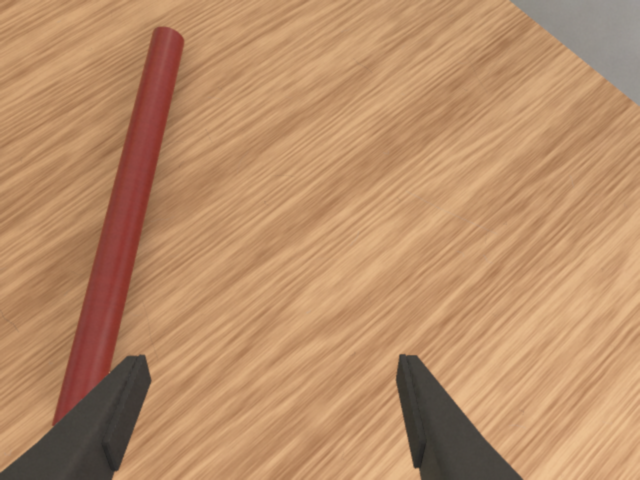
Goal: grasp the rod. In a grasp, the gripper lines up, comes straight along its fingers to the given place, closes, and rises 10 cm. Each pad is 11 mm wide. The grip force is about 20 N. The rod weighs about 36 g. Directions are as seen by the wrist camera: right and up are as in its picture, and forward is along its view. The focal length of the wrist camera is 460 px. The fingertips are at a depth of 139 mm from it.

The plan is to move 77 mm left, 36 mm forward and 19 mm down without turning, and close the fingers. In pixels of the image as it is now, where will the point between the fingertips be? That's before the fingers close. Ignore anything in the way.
(81, 391)

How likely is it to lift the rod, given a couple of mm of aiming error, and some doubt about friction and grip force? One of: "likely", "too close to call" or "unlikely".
unlikely

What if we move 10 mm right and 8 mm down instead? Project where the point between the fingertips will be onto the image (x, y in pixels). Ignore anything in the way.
(307, 392)

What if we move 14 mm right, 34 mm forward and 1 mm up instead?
(319, 338)

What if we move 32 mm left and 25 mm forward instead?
(192, 347)

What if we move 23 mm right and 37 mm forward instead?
(343, 340)

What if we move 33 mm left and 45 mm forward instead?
(201, 335)

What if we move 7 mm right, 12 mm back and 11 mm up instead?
(295, 340)

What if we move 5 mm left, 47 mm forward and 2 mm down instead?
(272, 340)
